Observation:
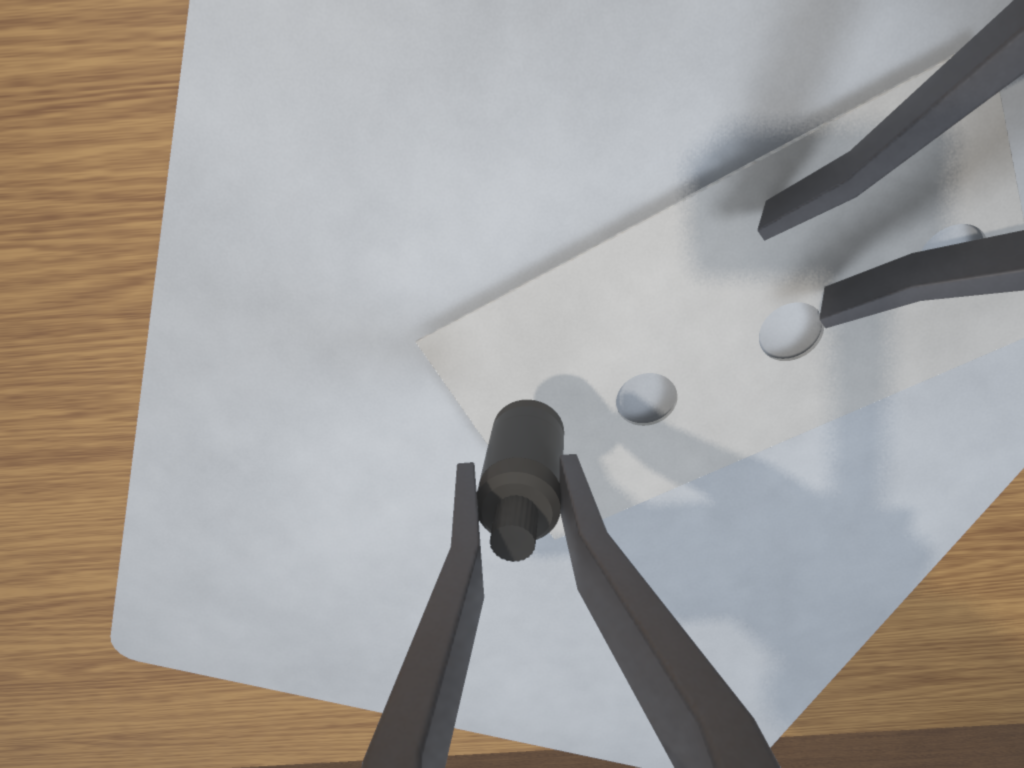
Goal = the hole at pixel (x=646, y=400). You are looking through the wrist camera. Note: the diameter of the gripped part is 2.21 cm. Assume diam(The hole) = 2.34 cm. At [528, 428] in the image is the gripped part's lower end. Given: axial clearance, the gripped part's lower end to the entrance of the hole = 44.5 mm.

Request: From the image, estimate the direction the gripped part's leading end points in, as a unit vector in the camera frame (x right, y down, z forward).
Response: [0.09, -0.44, 0.89]
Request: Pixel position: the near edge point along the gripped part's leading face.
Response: [521, 402]
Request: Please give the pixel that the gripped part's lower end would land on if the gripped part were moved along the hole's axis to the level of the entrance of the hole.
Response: [523, 361]
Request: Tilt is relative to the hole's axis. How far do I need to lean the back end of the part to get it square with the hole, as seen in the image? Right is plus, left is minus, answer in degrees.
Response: 5.3°
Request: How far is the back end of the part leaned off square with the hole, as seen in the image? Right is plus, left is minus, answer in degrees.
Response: -5.3°
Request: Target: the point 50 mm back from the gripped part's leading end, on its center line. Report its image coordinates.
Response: [514, 529]
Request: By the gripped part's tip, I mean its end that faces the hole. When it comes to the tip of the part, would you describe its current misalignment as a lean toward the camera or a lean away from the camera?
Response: Away
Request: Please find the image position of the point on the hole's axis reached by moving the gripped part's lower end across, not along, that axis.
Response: [672, 470]
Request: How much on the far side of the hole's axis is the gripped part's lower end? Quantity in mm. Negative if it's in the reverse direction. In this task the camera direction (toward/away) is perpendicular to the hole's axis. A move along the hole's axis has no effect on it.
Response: -28.0
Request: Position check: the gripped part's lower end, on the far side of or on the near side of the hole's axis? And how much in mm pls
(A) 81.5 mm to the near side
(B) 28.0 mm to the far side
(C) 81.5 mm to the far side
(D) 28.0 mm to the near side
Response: D
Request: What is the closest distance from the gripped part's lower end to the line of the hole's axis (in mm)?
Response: 49.8 mm
